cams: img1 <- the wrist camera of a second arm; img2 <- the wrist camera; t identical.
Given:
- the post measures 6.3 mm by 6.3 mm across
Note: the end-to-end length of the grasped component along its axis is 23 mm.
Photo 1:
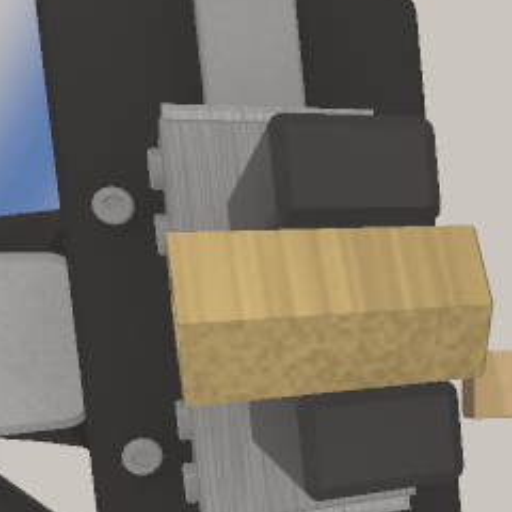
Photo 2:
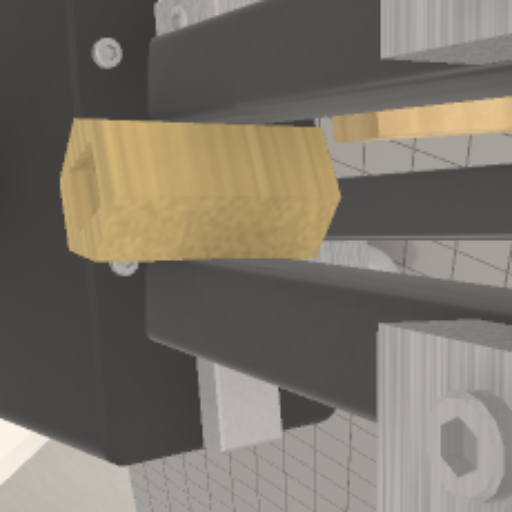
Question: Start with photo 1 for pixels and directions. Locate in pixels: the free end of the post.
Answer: [467, 385]

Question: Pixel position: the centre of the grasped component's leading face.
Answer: [467, 300]

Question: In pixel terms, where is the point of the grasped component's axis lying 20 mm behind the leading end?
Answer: [221, 315]

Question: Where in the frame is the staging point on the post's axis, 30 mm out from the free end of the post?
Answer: [114, 392]

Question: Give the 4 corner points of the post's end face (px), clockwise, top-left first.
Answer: [461, 353], [473, 350], [475, 419], [462, 417]

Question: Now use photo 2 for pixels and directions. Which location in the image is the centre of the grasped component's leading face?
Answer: [300, 190]

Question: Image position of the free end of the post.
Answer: [353, 107]

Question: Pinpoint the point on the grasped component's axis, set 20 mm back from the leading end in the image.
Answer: [117, 188]

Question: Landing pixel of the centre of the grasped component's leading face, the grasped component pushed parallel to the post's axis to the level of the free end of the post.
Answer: [310, 189]

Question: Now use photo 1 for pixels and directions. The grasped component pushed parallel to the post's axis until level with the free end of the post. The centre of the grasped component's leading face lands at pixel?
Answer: [481, 300]

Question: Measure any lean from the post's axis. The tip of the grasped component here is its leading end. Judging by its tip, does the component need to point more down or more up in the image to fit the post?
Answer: down

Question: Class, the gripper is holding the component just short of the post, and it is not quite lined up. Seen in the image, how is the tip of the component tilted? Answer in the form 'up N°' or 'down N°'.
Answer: up 4.4°

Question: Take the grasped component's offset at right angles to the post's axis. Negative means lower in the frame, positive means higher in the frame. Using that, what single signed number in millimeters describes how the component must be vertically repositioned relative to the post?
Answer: -8 mm

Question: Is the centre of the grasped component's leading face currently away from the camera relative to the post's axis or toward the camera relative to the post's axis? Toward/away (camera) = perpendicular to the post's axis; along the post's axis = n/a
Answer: Toward

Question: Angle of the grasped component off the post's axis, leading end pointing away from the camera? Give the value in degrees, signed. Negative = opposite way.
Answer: 6.2

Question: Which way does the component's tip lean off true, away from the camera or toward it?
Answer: Away

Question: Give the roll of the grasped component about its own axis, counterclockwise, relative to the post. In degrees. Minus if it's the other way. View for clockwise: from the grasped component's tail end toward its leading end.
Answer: 22.7
